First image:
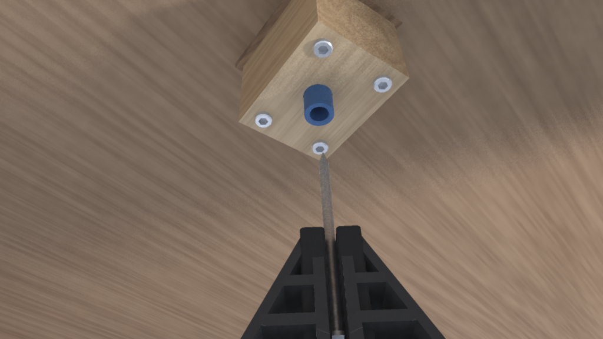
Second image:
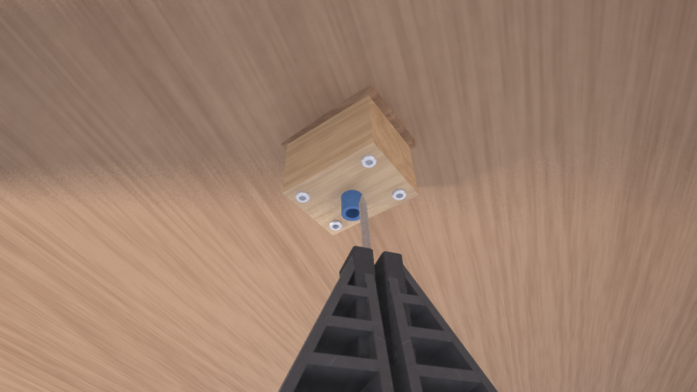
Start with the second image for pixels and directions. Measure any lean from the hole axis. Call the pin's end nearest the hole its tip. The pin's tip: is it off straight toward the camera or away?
Away, by 2°.
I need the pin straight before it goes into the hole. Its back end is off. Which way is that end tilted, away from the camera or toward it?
Toward the camera.
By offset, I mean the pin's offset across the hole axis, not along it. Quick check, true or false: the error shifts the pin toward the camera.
True
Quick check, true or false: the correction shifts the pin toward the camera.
False
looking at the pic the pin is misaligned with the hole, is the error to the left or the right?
to the right
